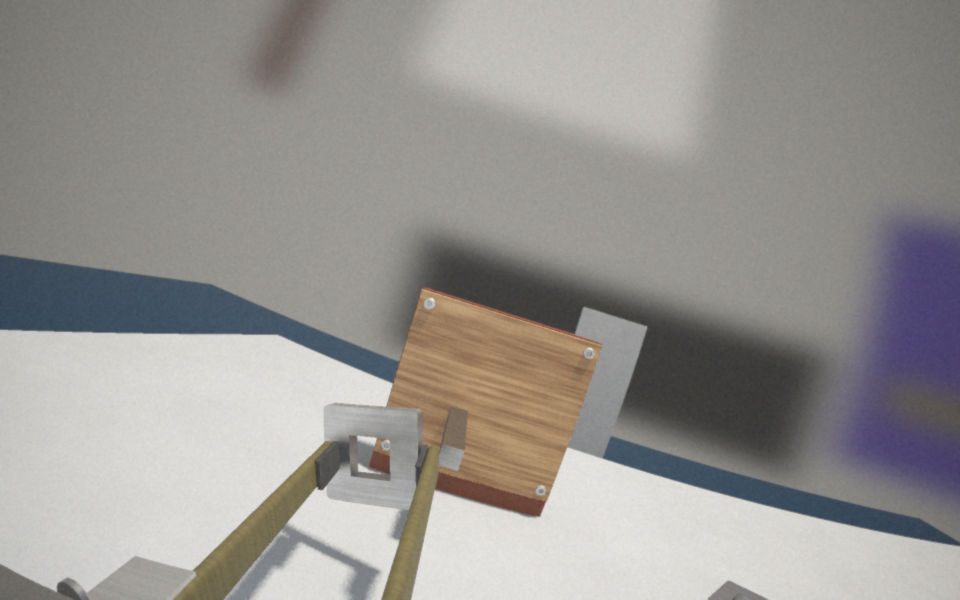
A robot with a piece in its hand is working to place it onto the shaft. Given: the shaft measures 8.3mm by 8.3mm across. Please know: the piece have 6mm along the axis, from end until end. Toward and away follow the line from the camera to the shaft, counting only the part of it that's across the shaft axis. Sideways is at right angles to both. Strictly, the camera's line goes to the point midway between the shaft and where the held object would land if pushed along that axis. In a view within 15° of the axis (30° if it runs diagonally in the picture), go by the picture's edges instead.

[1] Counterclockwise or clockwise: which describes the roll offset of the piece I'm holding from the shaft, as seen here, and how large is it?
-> Counterclockwise, 17.5°.
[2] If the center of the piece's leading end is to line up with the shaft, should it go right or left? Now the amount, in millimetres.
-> Right, 24 mm
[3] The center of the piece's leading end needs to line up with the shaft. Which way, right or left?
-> Right
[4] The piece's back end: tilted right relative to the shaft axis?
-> No
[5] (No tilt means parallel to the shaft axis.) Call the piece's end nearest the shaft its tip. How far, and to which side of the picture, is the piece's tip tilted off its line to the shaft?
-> 11.6° to the right
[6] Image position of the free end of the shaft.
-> (450, 457)
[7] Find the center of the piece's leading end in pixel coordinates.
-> (376, 453)
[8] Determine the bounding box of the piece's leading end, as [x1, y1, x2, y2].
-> [332, 402, 424, 504]
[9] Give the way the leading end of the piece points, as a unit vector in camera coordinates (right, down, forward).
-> [0.19, 0.07, 0.98]
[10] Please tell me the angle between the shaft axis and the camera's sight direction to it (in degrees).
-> 19.5°
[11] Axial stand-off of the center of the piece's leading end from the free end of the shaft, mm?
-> 19 mm
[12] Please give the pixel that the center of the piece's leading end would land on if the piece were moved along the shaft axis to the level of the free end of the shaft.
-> (387, 437)
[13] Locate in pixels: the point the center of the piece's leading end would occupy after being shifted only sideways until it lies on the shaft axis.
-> (447, 476)
